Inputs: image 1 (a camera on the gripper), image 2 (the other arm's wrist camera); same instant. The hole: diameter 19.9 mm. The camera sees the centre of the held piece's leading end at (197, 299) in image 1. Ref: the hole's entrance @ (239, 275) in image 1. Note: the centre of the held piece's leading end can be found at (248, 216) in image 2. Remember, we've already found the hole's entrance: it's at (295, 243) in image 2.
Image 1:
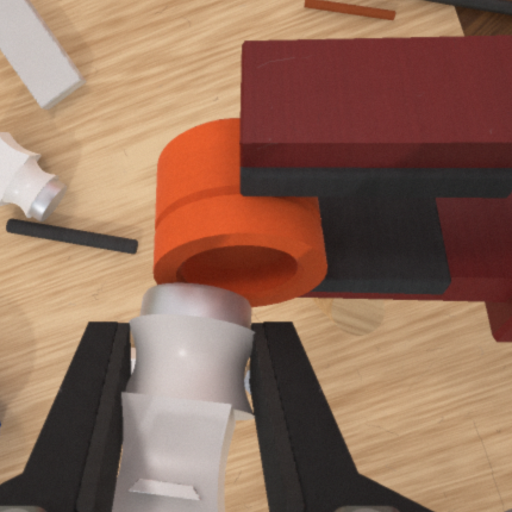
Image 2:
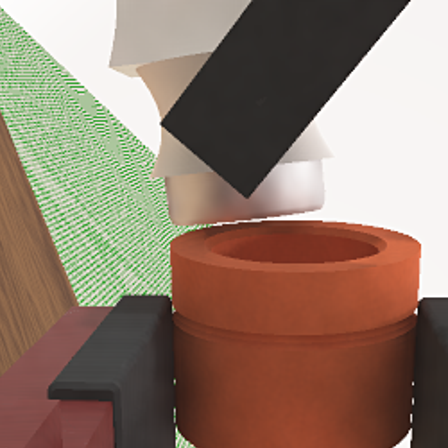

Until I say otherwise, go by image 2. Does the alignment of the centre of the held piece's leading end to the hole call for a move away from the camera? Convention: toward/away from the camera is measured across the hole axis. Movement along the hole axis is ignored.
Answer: no

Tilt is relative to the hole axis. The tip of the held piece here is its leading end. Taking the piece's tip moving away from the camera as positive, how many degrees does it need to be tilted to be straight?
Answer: 7°

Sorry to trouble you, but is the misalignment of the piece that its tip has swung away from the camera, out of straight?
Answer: No

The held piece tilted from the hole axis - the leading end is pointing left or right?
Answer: right

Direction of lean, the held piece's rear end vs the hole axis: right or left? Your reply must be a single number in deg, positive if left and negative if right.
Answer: 6
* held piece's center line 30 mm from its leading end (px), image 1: (176, 486)
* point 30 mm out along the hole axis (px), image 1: (249, 466)
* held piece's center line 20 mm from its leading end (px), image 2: (229, 47)
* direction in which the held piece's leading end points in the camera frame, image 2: [0.11, 0.96, 0.24]
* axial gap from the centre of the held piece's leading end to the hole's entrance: 1.7 mm
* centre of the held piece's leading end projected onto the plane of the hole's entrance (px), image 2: (248, 230)
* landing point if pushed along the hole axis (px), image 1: (197, 290)

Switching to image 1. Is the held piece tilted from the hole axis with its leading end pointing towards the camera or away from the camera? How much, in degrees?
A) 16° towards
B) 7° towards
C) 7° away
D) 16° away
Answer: B

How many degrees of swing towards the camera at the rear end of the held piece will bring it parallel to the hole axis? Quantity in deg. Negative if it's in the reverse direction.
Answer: 7
